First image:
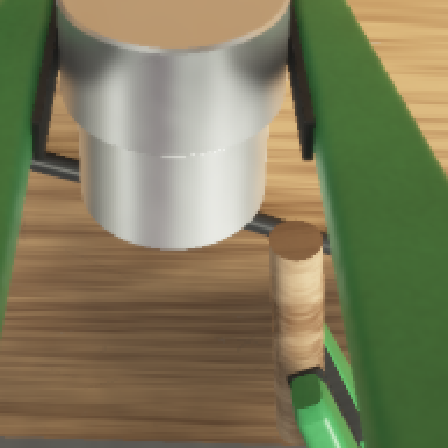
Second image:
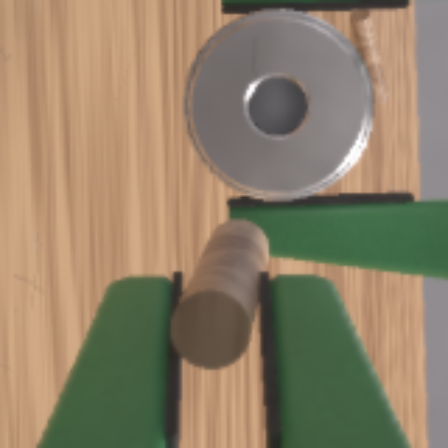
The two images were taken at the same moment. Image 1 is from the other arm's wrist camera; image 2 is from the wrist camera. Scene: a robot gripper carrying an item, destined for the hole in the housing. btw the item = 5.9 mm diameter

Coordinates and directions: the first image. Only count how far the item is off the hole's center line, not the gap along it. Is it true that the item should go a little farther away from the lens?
No
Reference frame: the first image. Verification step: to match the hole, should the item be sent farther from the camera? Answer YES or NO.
NO
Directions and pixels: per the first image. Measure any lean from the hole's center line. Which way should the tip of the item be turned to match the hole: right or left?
Right
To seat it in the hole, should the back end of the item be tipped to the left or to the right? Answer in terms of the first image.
left
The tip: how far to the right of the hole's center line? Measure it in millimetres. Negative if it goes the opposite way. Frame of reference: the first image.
13
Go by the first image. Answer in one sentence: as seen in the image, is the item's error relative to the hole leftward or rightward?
Its error is rightward.
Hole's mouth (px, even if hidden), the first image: [173, 185]
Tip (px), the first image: [295, 239]
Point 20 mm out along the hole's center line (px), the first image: [172, 327]
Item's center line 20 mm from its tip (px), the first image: [298, 363]
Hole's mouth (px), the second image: [277, 106]
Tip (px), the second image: [238, 249]
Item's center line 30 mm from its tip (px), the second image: [211, 326]
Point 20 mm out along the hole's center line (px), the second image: [277, 109]
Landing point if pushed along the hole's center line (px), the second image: [241, 237]
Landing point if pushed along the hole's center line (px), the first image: [301, 158]
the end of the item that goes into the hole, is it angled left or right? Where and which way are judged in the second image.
right
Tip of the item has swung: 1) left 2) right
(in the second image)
2
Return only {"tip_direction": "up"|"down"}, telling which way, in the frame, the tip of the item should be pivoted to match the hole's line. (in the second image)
{"tip_direction": "down"}
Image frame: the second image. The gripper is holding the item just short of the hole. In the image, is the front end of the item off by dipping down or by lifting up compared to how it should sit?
up
